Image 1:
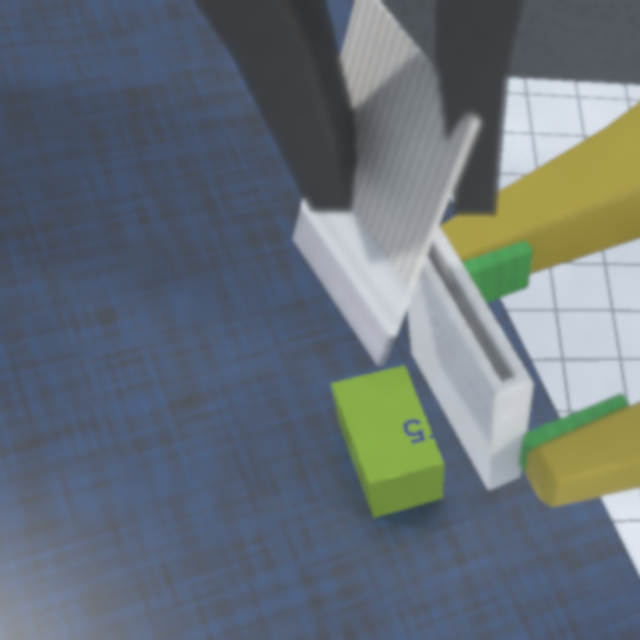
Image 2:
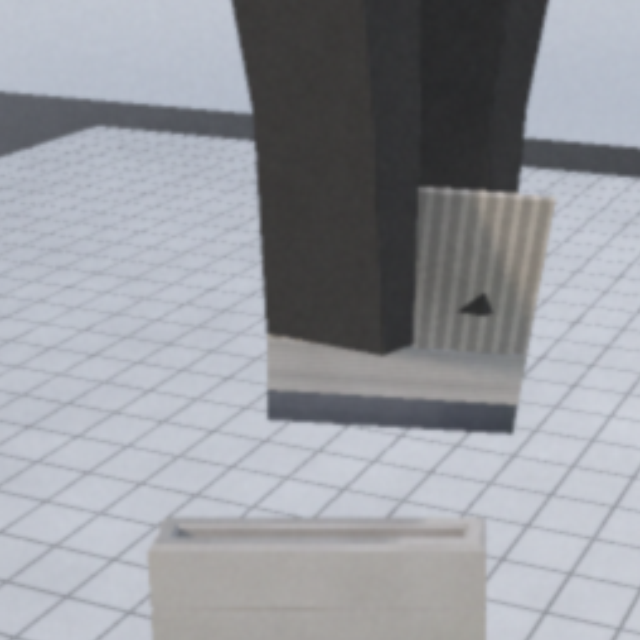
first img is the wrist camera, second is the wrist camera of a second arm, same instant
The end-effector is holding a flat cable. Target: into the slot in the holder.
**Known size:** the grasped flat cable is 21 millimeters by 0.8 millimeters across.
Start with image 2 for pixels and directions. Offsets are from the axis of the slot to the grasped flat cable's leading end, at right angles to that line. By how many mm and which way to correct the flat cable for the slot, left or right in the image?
5.9 mm left
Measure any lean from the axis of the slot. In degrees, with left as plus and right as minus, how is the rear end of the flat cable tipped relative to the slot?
-3°
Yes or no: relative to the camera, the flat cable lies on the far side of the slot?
Yes
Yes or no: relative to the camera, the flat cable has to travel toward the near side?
Yes
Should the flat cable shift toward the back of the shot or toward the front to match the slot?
Toward the front
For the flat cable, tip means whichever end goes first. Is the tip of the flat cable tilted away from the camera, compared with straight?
Yes
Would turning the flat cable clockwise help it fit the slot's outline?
Yes.
